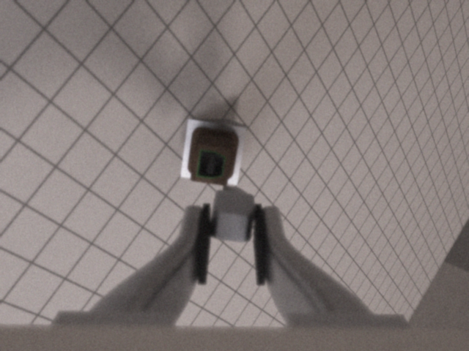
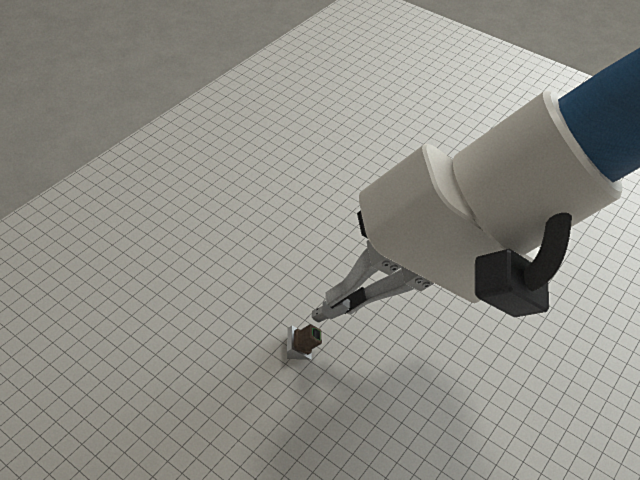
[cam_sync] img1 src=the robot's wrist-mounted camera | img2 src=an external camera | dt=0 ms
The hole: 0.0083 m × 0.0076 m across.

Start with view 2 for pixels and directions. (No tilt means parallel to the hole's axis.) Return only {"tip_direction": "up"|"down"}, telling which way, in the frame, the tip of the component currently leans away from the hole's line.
{"tip_direction": "up"}
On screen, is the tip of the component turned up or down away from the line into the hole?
up
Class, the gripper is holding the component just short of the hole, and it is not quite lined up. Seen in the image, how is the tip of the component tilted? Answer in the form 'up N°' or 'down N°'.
up 6°
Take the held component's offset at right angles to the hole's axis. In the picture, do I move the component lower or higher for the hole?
Move it lower in the picture.
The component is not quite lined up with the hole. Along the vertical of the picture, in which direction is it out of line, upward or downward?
Upward
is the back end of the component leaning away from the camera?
no
